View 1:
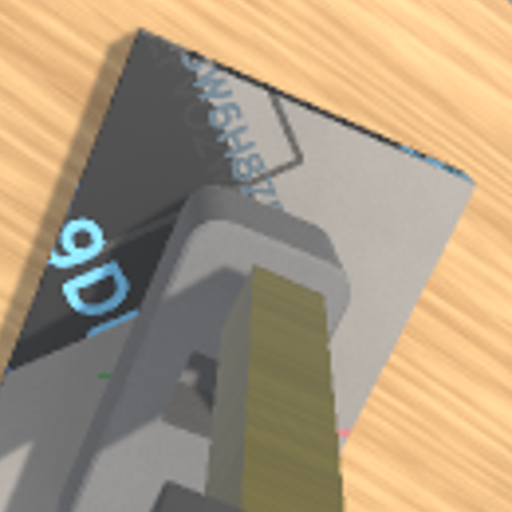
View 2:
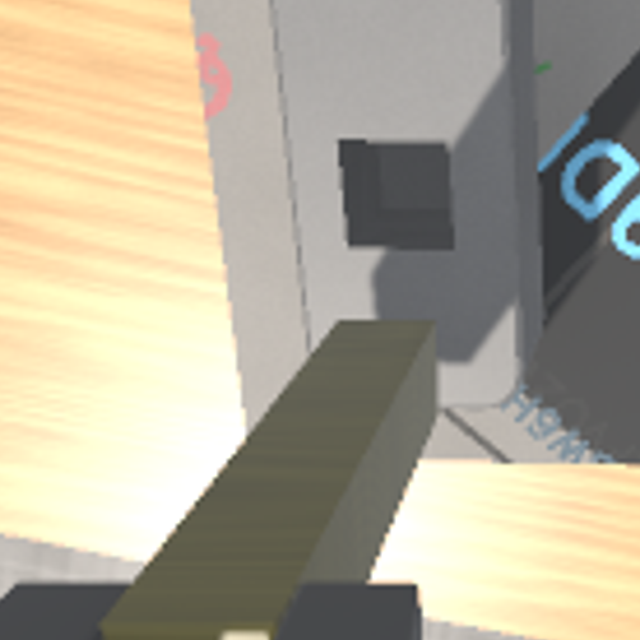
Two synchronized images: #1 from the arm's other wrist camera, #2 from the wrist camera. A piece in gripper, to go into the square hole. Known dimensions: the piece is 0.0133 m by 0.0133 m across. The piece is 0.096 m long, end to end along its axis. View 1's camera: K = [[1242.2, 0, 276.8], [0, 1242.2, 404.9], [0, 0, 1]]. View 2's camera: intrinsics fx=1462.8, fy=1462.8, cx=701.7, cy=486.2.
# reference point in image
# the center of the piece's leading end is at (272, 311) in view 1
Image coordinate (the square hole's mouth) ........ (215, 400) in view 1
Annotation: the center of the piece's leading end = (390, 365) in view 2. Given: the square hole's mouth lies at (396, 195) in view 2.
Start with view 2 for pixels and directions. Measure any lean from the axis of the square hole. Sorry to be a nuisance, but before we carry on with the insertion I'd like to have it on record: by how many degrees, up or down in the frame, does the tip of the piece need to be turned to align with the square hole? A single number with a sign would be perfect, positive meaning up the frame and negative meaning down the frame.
+4°
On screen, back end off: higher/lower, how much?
Higher, 4°
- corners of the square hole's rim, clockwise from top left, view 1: (192, 350), (269, 380), (236, 449), (161, 421)
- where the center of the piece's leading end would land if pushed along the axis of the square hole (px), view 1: (269, 297)
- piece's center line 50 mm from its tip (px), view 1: (271, 448)
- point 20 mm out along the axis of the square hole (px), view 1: (219, 448)
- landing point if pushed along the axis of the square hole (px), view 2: (401, 347)
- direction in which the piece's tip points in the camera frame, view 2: [-0.04, -0.35, 0.94]
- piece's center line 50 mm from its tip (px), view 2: (316, 493)
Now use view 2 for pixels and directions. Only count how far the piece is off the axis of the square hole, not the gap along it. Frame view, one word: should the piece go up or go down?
up
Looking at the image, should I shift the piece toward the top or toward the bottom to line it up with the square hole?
Shift it toward the top of the image.
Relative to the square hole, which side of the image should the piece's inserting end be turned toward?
Right
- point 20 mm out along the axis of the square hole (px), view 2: (363, 233)
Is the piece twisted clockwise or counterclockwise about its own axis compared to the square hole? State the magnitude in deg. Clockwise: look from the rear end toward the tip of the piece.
clockwise, 1 degree
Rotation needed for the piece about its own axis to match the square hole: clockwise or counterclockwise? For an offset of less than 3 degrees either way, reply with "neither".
neither
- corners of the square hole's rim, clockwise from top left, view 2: (337, 139), (448, 141), (454, 250), (347, 248)
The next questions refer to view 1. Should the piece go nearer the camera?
No
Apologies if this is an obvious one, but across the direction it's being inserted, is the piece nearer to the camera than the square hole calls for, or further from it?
nearer
